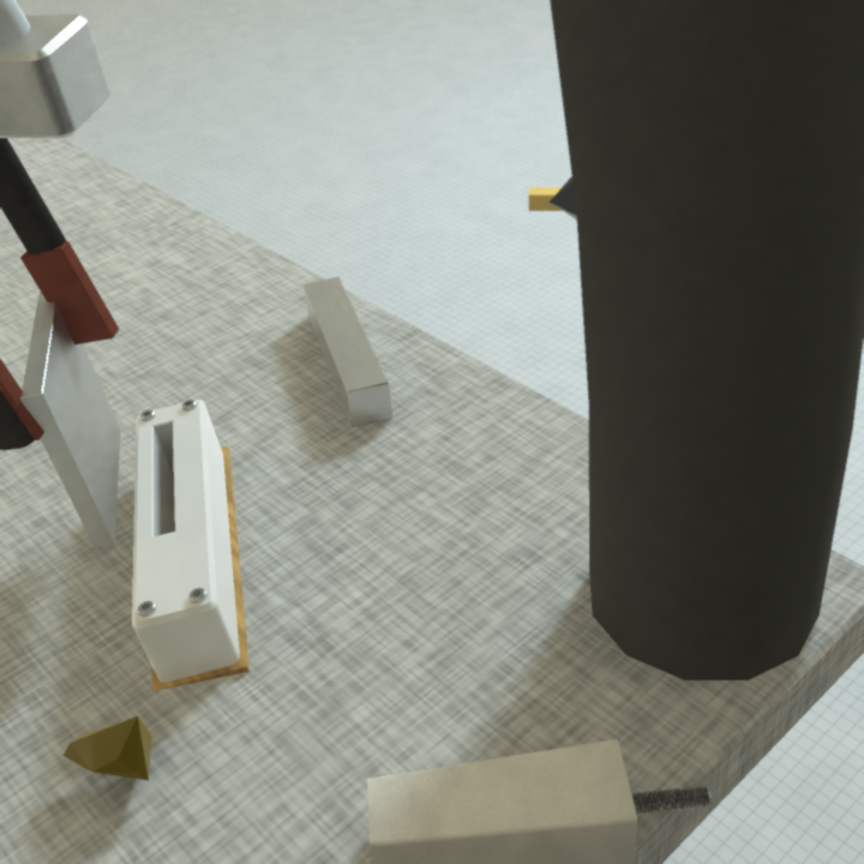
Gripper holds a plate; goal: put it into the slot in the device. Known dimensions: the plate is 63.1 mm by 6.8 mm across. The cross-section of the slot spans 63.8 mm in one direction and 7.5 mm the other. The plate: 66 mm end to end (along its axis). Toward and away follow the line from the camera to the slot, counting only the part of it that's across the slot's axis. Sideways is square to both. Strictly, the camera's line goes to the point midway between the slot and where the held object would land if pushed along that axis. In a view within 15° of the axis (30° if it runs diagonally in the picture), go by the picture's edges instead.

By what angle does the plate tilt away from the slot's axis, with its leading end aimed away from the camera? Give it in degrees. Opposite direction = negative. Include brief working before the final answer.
If it were straight, the plate would be seen about 54° from end-on
It's seen about 53° from end-on
Its back end leans 54 - 53 = 1° toward the camera, so its leading end points away from the camera
Final answer: 1
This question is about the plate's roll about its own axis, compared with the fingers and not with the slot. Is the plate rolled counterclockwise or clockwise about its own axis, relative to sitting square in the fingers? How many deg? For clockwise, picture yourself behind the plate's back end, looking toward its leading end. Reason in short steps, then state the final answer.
Across its leading end, its midline runs from (99, 488) to (118, 484)
Square in the fingers, that would run from (100, 486) to (117, 486)
So it's rolled about 23° counterclockwise
Final answer: counterclockwise, 23 deg
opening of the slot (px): (163, 475)
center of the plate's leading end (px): (108, 486)
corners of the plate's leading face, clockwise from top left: (103, 435), (120, 431), (114, 544), (95, 548)
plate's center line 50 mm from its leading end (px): (58, 377)
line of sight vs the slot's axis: 53 deg
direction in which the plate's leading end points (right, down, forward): [0.15, 0.76, 0.64]
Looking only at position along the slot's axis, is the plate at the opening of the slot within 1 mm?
yes
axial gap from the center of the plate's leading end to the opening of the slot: 0.7 mm
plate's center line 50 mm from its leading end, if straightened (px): (58, 376)
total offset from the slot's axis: 19.9 mm
